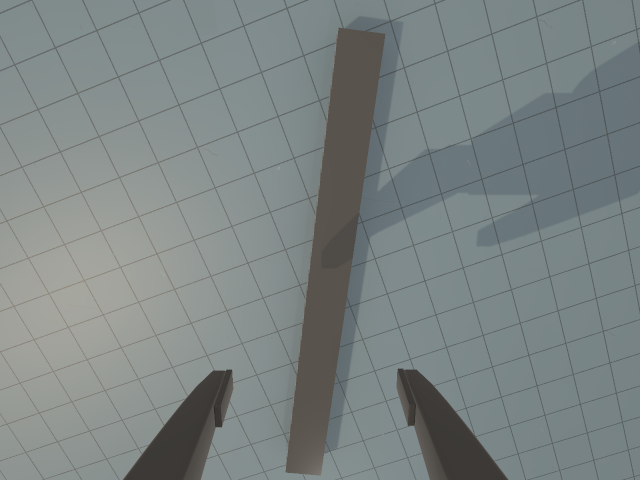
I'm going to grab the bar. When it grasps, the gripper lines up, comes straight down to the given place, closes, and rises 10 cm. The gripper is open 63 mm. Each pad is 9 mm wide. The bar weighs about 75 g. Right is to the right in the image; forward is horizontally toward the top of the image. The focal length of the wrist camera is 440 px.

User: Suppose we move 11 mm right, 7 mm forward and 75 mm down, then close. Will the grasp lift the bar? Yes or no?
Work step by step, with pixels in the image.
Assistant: Open fingertips: (276, 288) and (392, 288)
Their height above the table: 6 mm
Way in: clear.
The fingers overlap it by 10 mm from their tips.
Width at the pads: 21 mm
Once gripped, the pads press on it about 5° from head-on.
Weight: about 75 g
Center of mass: (328, 278), 7 mm horizontally from the middle of where it's gripped
The pads can hold that.
Answer: Yes
